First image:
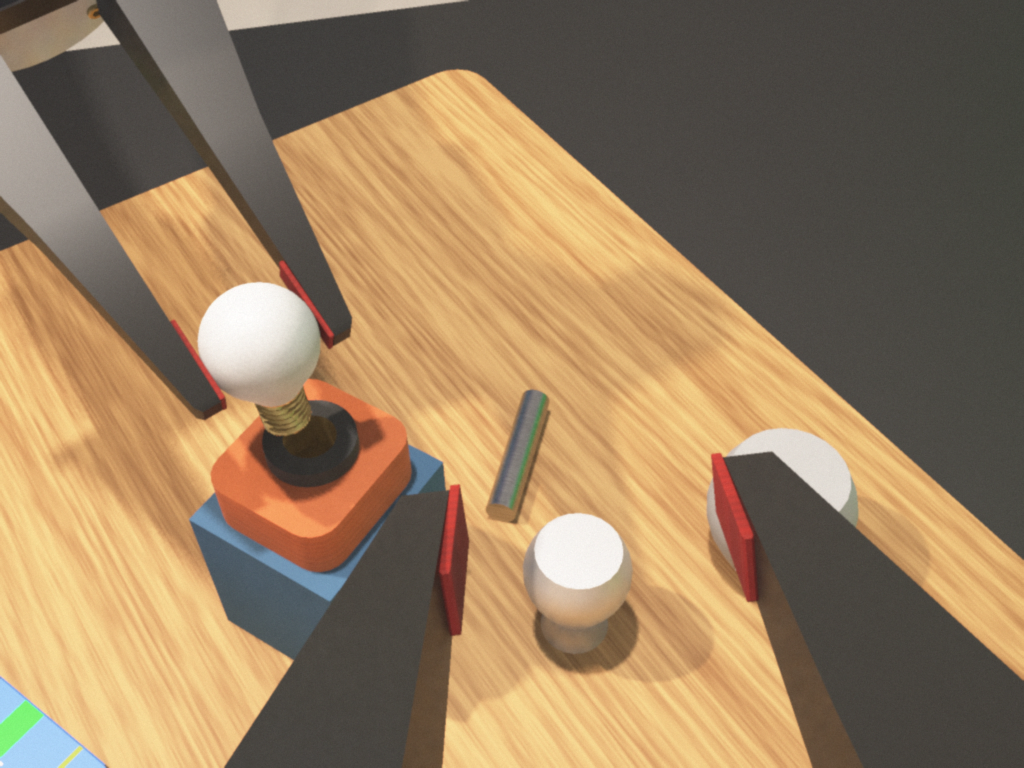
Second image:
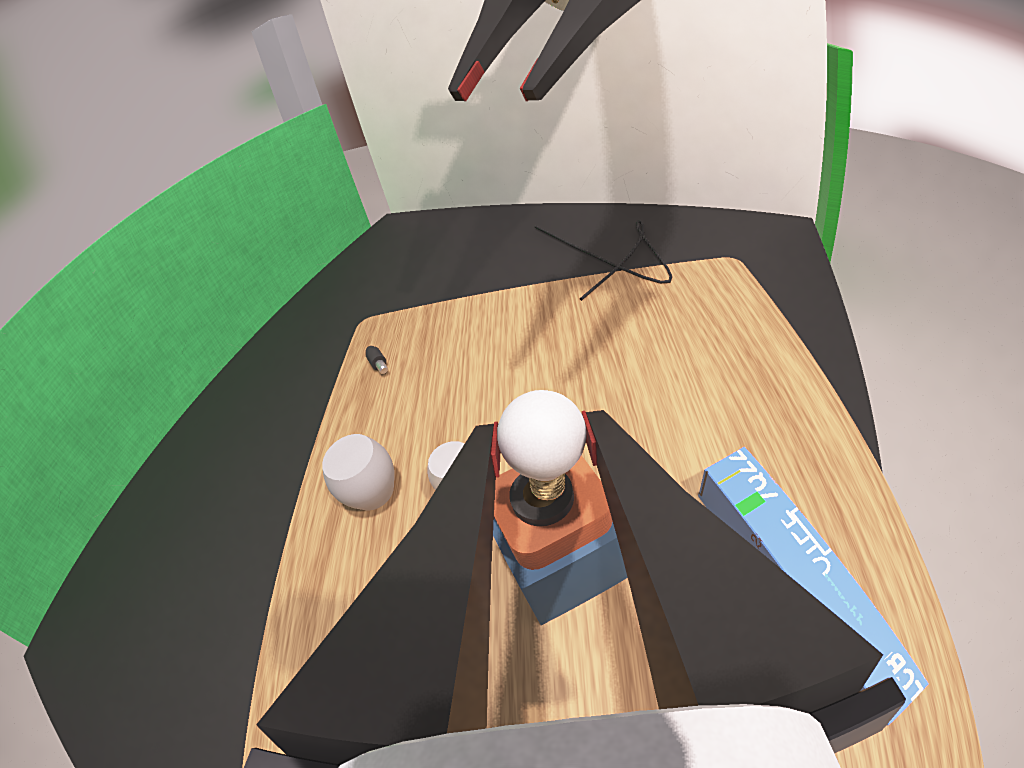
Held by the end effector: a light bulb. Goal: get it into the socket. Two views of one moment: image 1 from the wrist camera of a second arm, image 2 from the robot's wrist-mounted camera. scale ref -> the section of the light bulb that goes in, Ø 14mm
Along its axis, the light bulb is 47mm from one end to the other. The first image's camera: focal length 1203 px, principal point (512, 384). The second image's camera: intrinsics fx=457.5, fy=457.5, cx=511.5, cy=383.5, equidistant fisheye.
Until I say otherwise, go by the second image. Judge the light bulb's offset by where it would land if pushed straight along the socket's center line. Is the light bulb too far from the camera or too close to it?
Too close to the camera, by 4 mm.
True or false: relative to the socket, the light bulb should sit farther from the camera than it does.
True
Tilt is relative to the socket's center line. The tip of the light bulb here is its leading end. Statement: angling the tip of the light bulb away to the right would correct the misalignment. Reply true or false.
true
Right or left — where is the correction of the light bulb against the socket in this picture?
Left
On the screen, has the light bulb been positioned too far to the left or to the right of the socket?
It has been positioned too far to the right.
